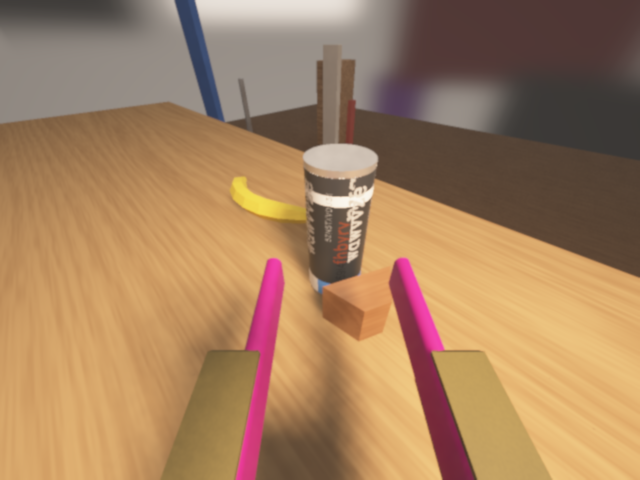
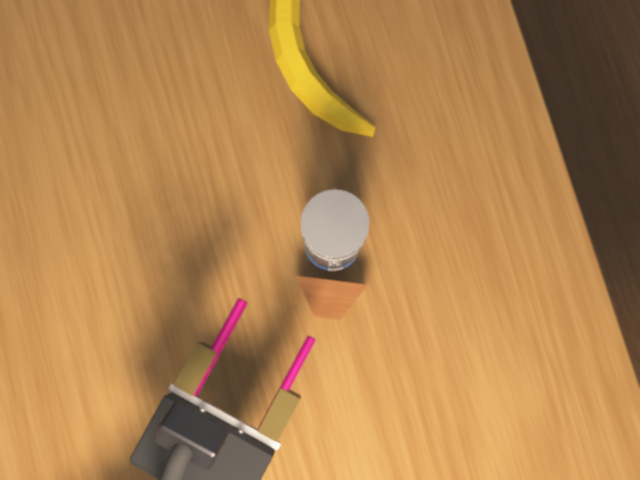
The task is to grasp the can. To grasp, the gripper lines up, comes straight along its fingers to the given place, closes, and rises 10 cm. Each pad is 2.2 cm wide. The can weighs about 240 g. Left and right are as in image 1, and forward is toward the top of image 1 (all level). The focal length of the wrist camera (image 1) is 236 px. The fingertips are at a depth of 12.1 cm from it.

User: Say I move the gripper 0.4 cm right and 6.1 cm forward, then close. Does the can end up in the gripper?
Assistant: No

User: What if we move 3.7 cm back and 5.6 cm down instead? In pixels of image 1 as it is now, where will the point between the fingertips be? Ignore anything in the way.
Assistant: (336, 392)

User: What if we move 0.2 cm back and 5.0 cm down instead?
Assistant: (334, 327)

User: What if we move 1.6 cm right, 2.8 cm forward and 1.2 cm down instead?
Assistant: (358, 251)

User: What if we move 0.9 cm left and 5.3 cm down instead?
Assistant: (320, 326)

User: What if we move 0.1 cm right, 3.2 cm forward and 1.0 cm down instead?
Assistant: (335, 245)

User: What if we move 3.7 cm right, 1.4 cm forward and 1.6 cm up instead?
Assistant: (408, 230)

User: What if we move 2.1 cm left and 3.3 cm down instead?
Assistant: (300, 309)

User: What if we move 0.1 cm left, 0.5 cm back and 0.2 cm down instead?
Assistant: (336, 281)
